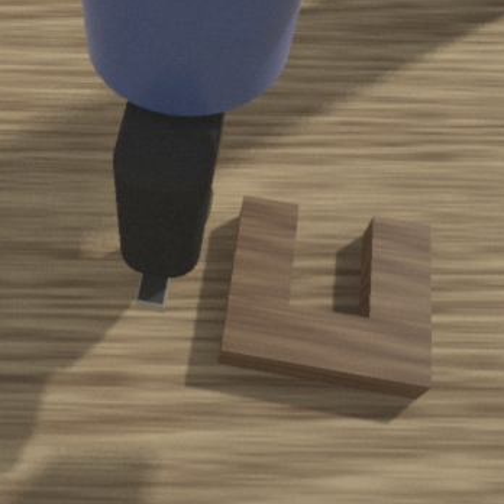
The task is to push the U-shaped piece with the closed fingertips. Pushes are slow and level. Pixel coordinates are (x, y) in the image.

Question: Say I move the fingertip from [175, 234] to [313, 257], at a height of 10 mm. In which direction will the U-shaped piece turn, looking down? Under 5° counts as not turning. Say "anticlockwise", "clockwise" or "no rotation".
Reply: clockwise
